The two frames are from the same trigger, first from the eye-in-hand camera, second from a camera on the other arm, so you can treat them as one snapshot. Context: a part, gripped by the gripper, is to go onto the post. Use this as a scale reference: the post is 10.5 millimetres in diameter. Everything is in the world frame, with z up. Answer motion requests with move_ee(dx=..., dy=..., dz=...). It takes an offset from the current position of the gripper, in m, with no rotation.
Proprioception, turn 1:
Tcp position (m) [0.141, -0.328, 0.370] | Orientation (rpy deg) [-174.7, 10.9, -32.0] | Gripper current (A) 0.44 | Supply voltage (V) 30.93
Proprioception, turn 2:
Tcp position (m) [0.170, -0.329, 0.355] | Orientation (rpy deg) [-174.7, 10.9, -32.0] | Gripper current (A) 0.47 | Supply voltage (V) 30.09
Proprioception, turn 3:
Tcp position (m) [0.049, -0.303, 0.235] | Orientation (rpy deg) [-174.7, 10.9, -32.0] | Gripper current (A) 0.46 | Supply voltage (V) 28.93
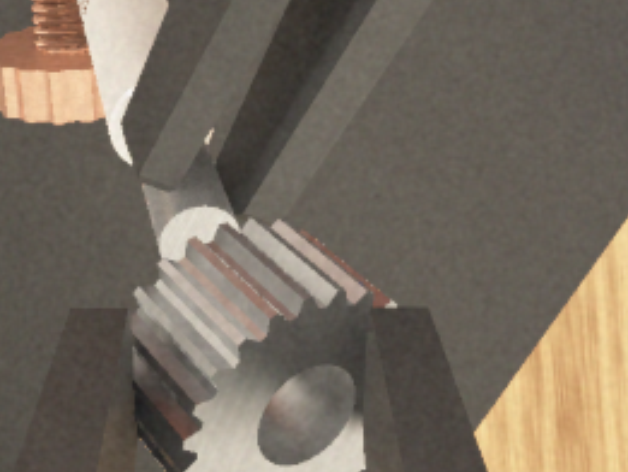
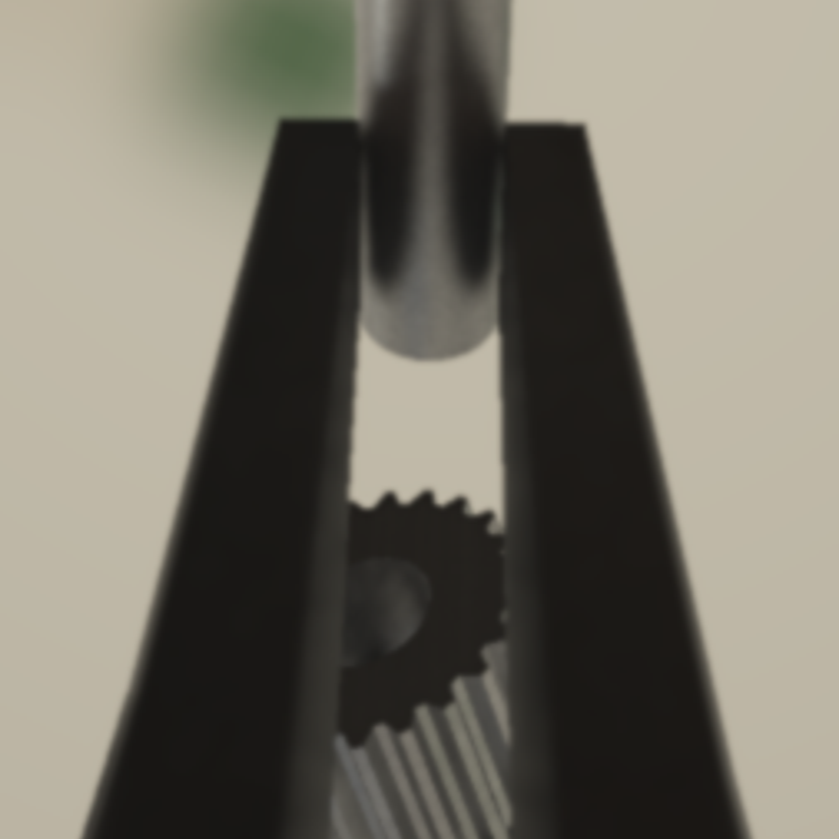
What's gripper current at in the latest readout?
0.46 A
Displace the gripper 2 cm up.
move_ee(dx=0.000, dy=0.000, dz=0.020)
